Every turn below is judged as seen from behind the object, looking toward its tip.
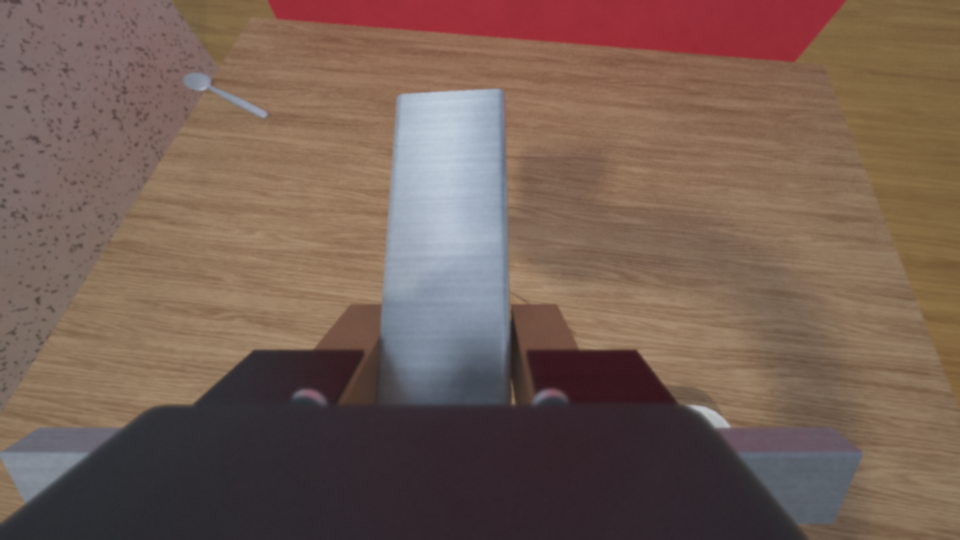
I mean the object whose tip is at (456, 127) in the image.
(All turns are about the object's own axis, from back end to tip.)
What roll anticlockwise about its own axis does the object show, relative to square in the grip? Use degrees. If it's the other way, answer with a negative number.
4
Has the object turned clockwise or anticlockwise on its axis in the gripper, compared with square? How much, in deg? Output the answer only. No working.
anticlockwise, 4°
